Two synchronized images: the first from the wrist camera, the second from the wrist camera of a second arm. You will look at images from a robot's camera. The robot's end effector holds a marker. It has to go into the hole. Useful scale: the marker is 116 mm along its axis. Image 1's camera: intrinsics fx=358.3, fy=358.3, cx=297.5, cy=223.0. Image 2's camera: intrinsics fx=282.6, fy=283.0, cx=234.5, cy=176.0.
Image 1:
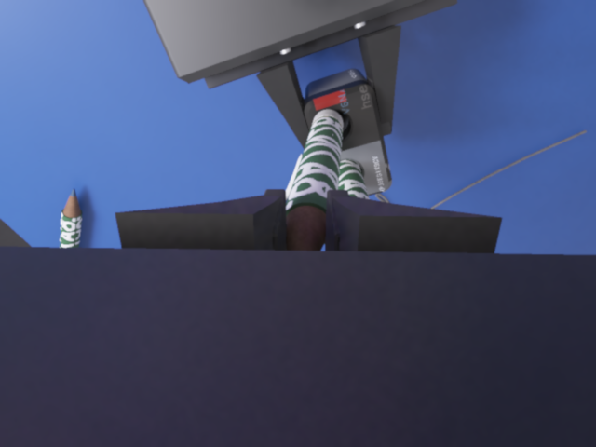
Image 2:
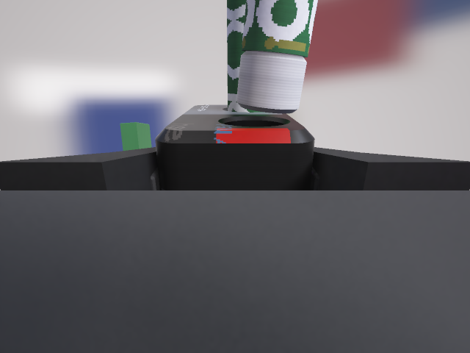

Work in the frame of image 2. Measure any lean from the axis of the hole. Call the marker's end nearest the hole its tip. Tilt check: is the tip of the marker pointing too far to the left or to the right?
left
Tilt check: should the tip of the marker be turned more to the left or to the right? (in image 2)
right
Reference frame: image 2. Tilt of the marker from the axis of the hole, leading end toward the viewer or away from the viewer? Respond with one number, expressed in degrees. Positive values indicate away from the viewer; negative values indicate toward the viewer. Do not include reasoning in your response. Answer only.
1
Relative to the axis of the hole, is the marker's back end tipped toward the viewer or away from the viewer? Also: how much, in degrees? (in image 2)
1° toward
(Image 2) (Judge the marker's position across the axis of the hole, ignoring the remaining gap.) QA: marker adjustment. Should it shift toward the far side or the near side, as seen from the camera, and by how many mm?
Far side, 3.4 mm
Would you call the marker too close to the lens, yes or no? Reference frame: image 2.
Yes
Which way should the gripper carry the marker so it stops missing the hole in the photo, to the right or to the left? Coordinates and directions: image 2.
It should carry it to the left.
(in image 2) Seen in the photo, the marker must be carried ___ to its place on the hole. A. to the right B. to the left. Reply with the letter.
B
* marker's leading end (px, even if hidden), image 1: (328, 124)
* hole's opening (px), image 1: (334, 127)
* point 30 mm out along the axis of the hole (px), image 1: (339, 149)
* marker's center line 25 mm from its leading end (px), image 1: (324, 141)
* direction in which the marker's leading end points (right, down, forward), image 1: [0.13, -0.53, 0.84]
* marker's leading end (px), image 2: (266, 108)
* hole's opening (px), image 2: (254, 120)
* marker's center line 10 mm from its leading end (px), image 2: (273, 62)
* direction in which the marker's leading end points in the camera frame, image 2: [-0.10, 0.93, 0.36]
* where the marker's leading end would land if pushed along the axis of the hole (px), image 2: (266, 123)
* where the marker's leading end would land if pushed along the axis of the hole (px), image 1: (327, 122)
